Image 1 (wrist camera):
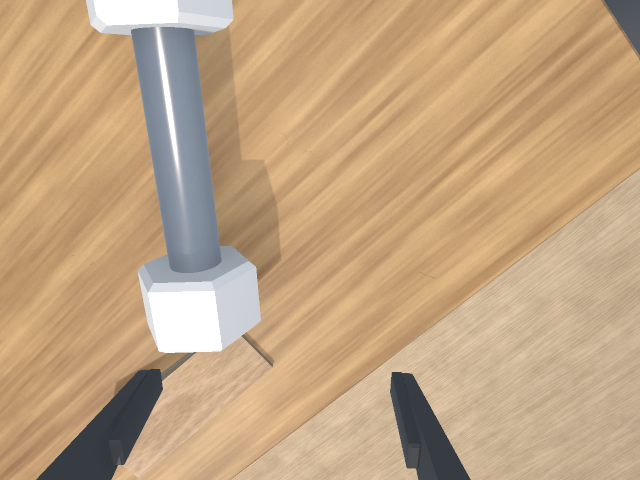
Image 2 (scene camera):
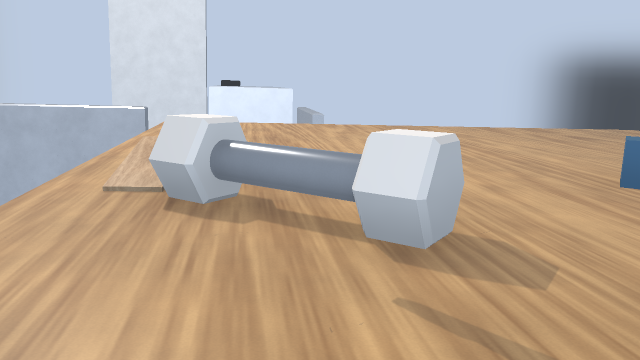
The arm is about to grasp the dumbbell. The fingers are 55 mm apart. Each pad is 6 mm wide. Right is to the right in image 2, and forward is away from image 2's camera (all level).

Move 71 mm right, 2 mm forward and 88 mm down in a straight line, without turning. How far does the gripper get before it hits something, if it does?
All the way
